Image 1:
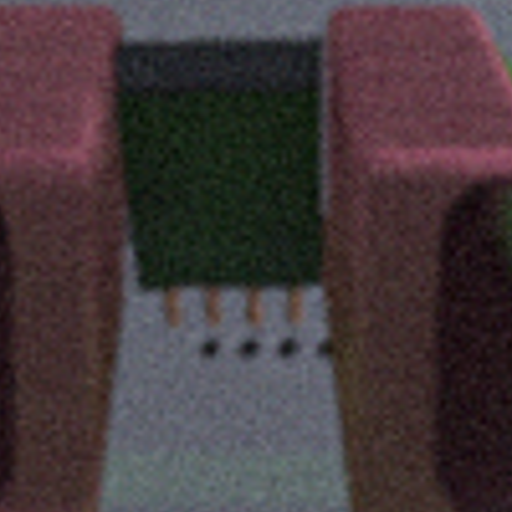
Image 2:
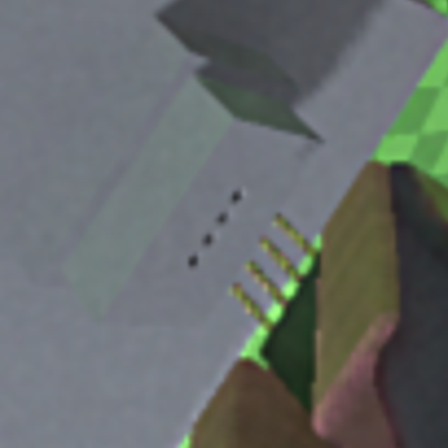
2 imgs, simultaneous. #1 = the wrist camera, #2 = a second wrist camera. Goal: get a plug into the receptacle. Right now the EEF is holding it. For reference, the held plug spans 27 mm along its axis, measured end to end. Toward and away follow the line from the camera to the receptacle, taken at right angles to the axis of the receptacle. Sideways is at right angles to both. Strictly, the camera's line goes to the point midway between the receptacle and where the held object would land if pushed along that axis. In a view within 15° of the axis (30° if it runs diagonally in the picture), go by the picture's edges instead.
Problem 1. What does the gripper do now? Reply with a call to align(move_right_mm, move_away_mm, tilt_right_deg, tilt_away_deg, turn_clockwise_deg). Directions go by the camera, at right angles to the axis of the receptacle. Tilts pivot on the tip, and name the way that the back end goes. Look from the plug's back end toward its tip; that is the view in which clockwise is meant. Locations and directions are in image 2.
align(-1.3, 2.4, -2, 1, 0)
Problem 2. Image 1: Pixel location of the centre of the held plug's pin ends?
(234, 320)
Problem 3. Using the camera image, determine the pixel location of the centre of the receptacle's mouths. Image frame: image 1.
(266, 346)
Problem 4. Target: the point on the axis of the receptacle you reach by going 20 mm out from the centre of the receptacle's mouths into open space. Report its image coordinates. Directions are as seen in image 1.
(271, 178)
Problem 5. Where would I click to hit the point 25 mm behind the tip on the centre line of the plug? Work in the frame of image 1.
(219, 88)
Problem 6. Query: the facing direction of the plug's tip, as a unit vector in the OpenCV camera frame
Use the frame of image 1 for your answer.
[0.04, 0.57, 0.82]
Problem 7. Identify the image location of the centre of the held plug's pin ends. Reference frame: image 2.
(255, 252)
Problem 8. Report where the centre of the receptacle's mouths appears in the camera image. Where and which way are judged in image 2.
(217, 228)
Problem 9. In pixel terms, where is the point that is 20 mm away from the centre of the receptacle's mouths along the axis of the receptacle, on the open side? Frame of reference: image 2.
(344, 377)
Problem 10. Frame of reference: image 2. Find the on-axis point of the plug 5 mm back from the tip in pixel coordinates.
(288, 287)
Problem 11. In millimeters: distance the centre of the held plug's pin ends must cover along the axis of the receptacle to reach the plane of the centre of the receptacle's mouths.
6.4 mm
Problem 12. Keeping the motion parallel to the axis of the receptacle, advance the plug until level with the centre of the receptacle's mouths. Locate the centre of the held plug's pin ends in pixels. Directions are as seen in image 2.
(217, 208)
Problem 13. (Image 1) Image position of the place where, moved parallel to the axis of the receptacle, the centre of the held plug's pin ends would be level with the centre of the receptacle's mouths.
(234, 369)
